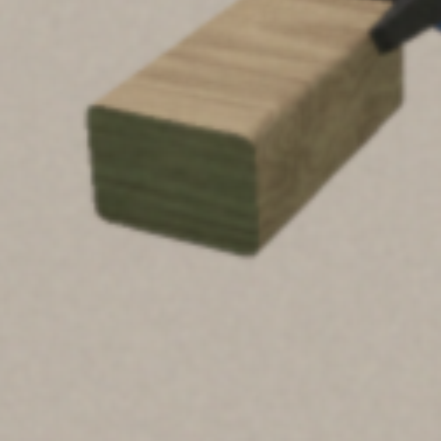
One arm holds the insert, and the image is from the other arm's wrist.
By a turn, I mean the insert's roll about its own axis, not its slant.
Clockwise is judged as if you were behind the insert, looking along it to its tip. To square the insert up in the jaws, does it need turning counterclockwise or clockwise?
Clockwise
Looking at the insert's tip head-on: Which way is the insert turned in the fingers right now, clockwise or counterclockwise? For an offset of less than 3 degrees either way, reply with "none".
Clockwise
